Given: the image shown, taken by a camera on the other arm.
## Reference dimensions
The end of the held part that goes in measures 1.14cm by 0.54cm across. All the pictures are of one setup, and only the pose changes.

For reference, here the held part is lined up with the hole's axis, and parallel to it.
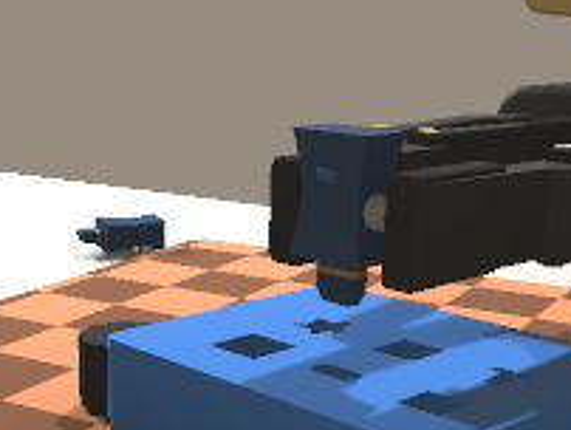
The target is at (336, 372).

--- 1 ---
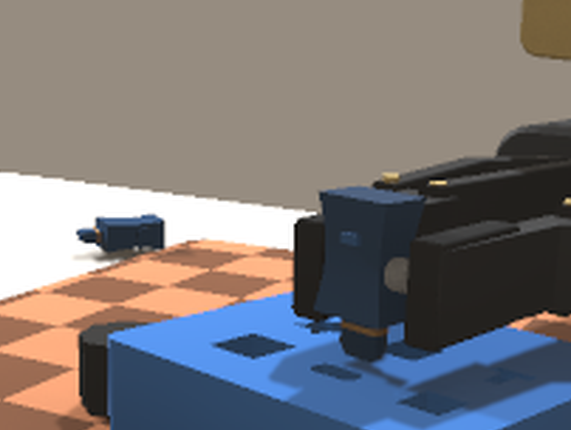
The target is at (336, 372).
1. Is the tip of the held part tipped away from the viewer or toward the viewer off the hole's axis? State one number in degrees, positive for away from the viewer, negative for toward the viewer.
0.0

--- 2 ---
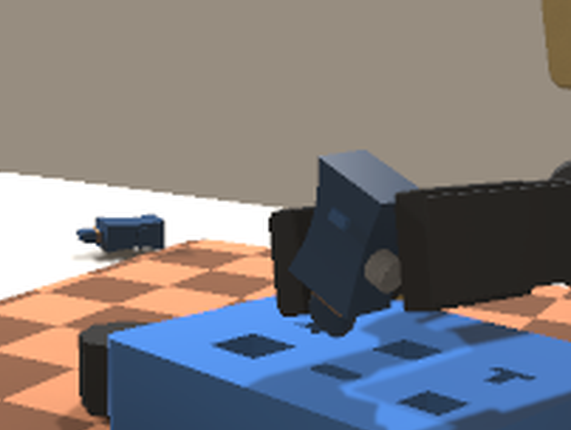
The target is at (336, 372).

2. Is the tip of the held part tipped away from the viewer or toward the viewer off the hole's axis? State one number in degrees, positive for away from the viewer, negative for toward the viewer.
+16.6

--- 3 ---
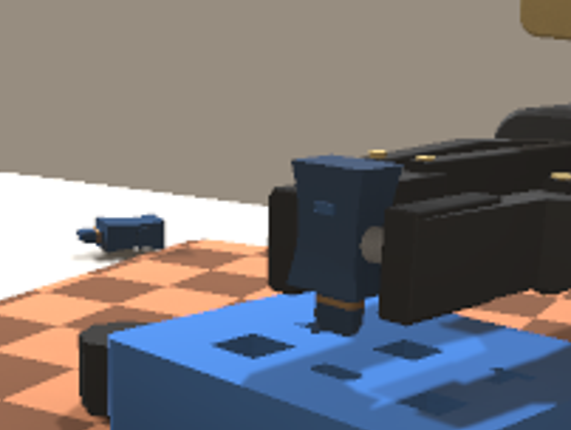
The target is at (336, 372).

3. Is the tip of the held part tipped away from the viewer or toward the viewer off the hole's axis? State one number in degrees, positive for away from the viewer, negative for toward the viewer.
+0.1

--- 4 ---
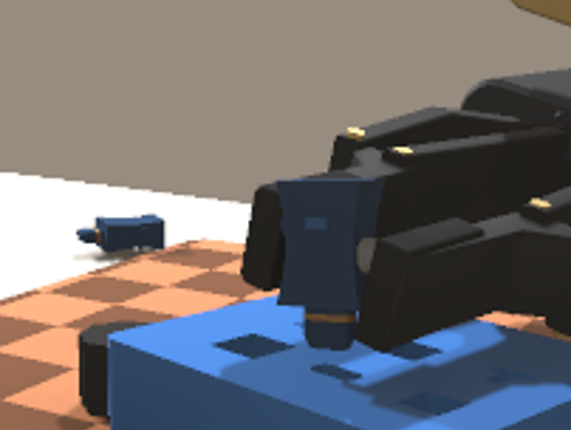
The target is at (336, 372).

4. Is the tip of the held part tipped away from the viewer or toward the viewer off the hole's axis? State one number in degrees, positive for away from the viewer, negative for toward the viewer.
-6.5

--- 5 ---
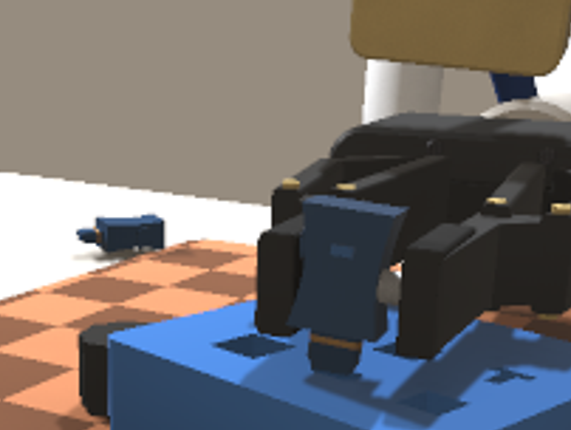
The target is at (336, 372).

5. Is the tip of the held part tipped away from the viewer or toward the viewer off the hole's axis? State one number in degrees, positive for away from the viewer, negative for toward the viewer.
-1.2

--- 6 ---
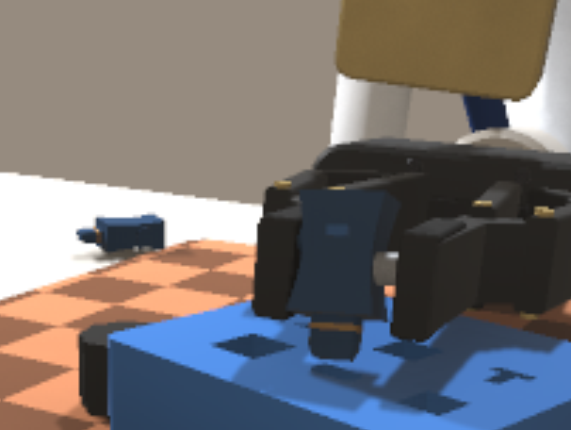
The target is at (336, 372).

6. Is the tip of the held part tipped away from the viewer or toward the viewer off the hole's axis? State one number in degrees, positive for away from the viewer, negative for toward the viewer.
-20.9

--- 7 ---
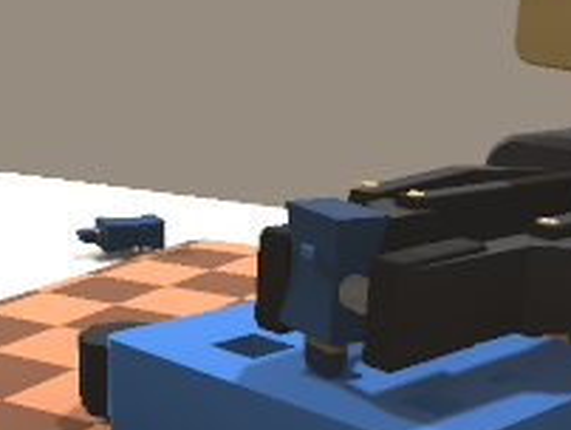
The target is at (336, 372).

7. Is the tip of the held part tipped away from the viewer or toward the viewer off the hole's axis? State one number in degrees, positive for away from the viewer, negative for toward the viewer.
+1.3
